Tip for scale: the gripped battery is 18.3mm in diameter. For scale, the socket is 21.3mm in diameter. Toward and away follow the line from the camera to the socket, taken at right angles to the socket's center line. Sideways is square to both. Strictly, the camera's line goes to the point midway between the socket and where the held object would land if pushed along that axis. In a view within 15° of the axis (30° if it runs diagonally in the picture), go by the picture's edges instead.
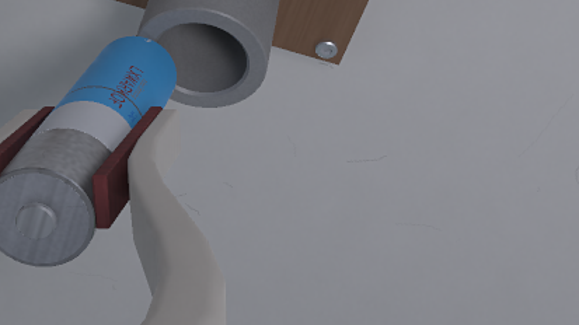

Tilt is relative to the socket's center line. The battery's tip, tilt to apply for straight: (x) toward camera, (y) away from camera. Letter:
x
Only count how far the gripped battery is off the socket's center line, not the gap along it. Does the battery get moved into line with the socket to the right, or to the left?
right
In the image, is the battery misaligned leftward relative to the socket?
Yes
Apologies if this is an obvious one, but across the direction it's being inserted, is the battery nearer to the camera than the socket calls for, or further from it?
further
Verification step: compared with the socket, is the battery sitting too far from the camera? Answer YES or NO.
YES
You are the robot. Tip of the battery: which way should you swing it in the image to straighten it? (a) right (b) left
b
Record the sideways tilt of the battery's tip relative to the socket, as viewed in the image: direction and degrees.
Right, 5.7°
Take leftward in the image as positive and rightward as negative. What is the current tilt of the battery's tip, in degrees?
-5.7°
